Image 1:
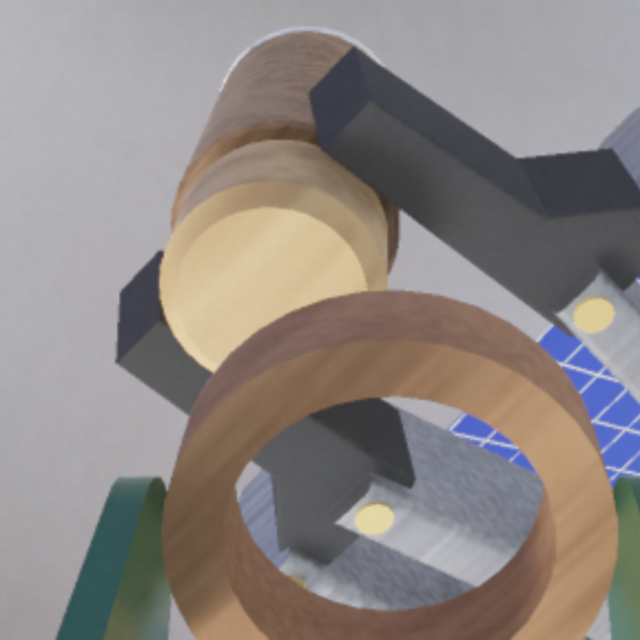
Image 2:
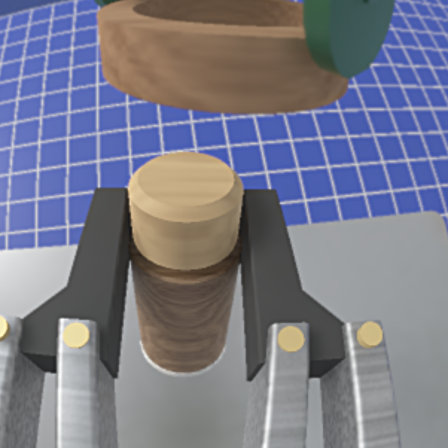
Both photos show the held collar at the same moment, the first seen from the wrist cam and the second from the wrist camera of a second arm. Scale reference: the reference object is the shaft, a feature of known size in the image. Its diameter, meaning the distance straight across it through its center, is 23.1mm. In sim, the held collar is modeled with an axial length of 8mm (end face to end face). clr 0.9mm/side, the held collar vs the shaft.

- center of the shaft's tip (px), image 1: (271, 297)
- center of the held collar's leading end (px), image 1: (389, 480)
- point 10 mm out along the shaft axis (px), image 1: (262, 345)
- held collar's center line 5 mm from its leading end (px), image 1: (389, 518)
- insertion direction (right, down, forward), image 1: [0.00, -0.30, 0.95]
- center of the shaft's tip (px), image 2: (185, 176)
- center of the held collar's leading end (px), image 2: (225, 64)
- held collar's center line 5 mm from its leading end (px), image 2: (227, 30)
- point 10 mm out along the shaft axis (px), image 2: (186, 131)
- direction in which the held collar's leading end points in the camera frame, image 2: [0.03, 0.76, 0.65]
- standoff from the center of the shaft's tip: 26.3 mm
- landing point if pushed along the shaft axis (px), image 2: (216, 211)
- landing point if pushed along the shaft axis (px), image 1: (389, 328)
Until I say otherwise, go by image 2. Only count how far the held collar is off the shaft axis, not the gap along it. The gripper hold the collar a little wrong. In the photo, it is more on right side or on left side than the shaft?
Right side
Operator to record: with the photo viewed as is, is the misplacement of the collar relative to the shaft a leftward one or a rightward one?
Rightward
